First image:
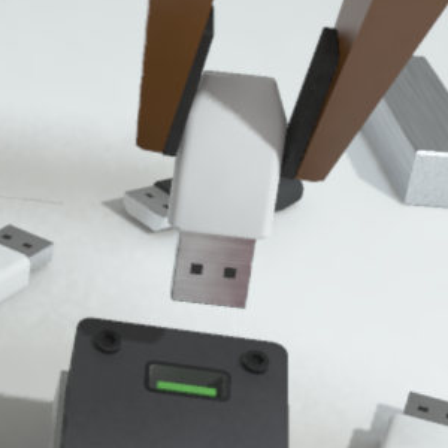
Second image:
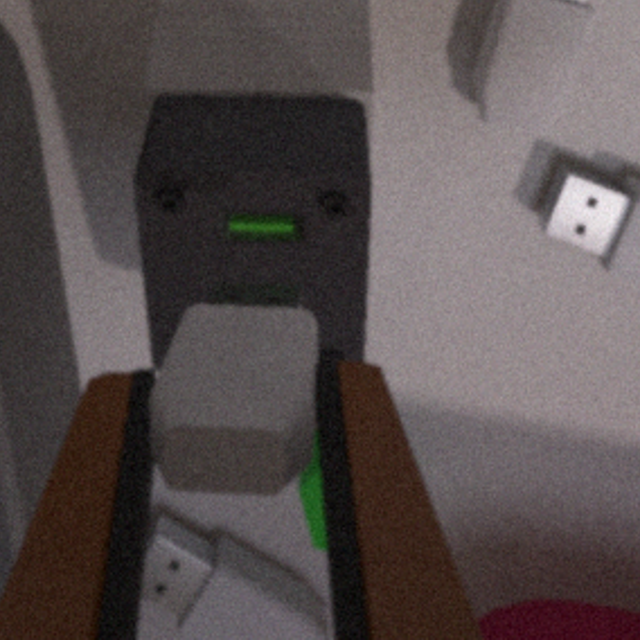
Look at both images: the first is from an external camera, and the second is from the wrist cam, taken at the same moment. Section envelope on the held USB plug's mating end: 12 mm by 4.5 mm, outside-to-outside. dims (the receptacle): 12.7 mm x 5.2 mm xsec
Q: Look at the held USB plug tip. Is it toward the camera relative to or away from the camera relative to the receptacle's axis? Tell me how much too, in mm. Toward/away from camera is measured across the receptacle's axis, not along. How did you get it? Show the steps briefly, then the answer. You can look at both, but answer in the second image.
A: The second image: tip at [257, 300], receptacle at [261, 227]
The first image: tip at [207, 301], receptacle at [187, 381]
Let g be the gap along the axis, d the offset away from the second image's camera, and s the offset to the right in the second image
s ≈ 0.2 mm
In the second image it looks 8.9 mm out along the axis: 0.75 g + 0.66 d = 8.9
In the first image it looks 13.2 mm out along the axis: 0.64 g - 0.76 d + 0.07 s = 13.2
Solving: g = 15.6 mm, d = -4.2 mm
Answer: 4.2 mm toward

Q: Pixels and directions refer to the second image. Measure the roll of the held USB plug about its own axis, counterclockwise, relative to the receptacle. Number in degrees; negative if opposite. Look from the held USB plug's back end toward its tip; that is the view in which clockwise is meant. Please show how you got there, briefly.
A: Across its tip, its midline runs from [212, 298] to [302, 302]
Matched to the receptacle, that would run from [212, 298] to [302, 302]
So it's rolled about 0°
Answer: 0

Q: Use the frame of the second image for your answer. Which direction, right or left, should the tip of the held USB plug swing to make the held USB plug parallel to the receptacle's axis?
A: left

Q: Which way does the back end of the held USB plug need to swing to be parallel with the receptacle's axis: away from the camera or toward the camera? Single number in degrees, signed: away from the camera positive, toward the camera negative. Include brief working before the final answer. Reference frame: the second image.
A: If it were straight, the held USB plug would be seen about 52° from end-on
It's seen about 20° from end-on
Its back end leans 52 - 20 = 32° toward the camera, so its tip points away from the camera
Answer: 32
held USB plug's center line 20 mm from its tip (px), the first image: [224, 180]
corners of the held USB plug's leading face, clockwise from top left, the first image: [169, 292], [243, 301], [245, 309], [170, 300]
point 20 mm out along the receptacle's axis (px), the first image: [208, 302]
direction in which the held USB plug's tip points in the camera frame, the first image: [-0.09, 0.96, 0.27]
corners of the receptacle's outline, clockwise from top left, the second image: [219, 213], [302, 215], [302, 240], [220, 238]
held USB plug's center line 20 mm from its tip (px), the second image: [242, 371]
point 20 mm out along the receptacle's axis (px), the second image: [251, 354]
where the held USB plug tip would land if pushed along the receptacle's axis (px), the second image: [264, 206]
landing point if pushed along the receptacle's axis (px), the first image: [191, 361]

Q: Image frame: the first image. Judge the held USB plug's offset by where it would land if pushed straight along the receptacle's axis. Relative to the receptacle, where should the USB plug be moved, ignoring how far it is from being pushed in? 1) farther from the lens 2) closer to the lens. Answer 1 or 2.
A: 2
